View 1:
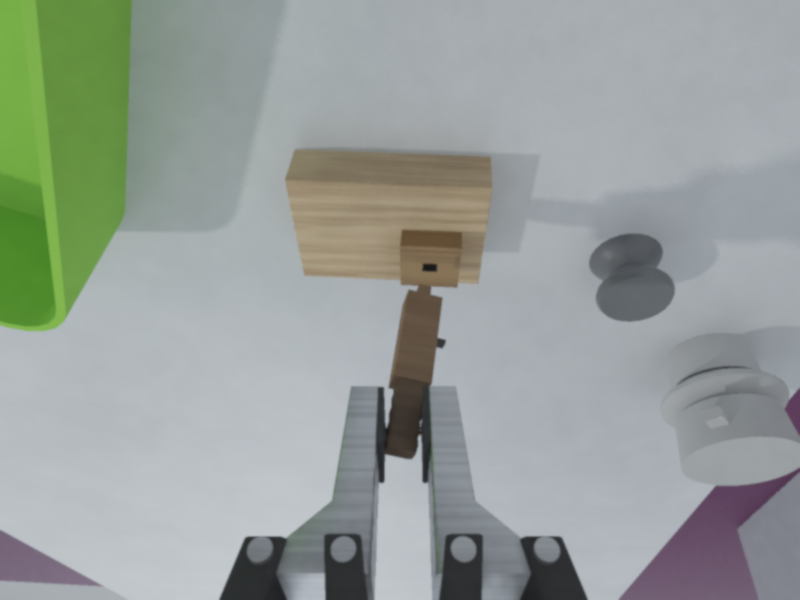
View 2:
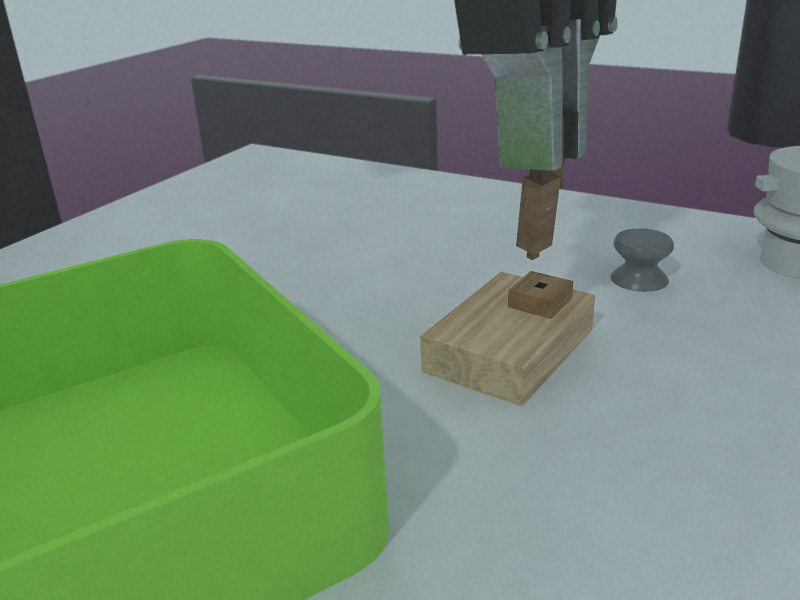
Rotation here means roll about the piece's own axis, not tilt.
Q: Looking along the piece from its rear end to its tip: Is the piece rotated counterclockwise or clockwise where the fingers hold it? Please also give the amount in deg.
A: 12 degrees clockwise

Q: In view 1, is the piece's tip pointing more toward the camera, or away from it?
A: away

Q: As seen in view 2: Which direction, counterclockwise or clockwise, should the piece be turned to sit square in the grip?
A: counterclockwise

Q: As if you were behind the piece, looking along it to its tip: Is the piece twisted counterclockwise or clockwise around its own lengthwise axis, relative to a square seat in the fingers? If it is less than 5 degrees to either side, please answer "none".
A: clockwise
